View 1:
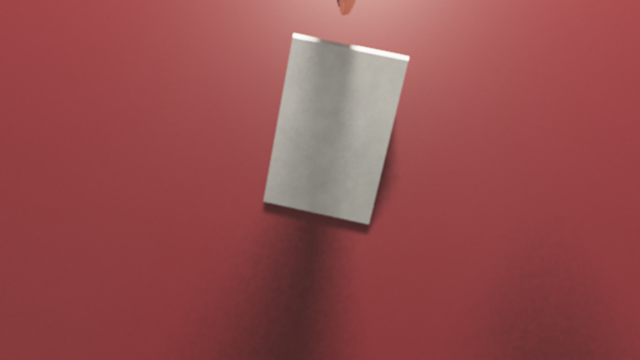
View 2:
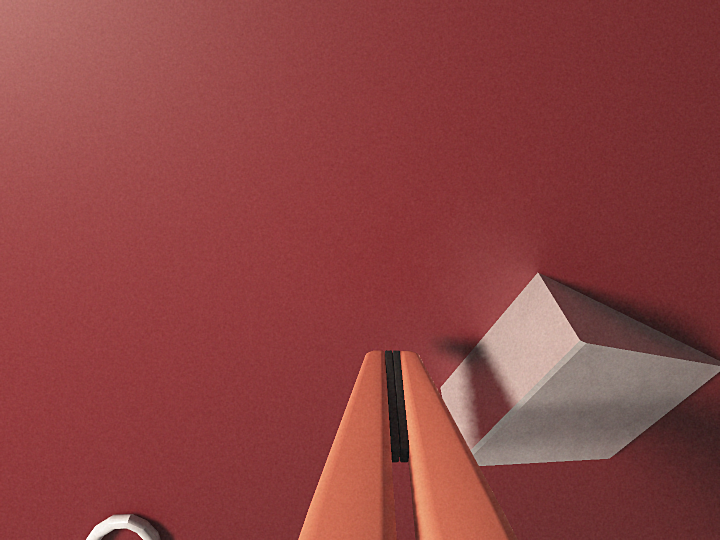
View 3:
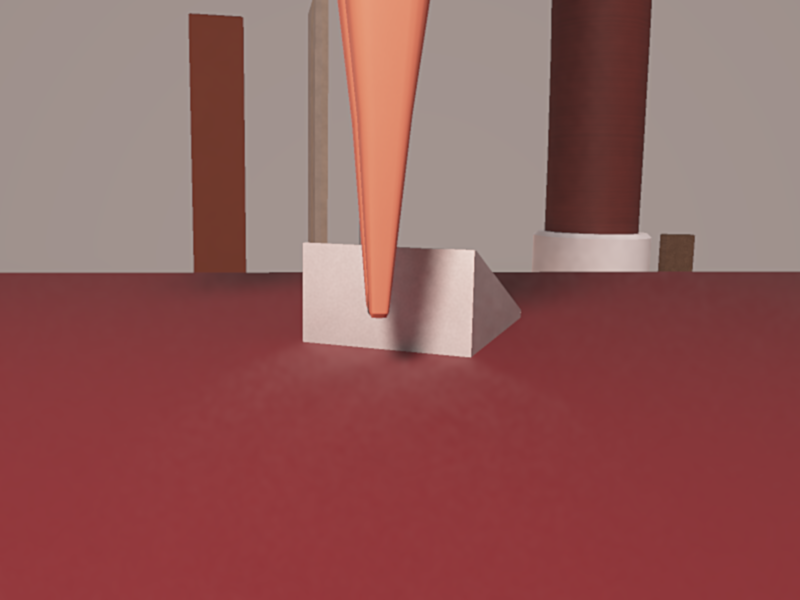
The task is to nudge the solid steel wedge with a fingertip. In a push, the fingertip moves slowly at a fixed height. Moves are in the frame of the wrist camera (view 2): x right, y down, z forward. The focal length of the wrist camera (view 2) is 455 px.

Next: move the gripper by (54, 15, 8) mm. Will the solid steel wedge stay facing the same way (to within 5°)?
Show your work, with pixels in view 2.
The push goes from (392, 355) to (561, 396).
In view 2, it goes mostly right.
The center of mass is at (564, 387). Projected to the push's height, it's at (570, 399).
The push's line passes through the center of mass.
Pushing right, through the center of mass, slides it with almost no turn.
Answer: Yes.
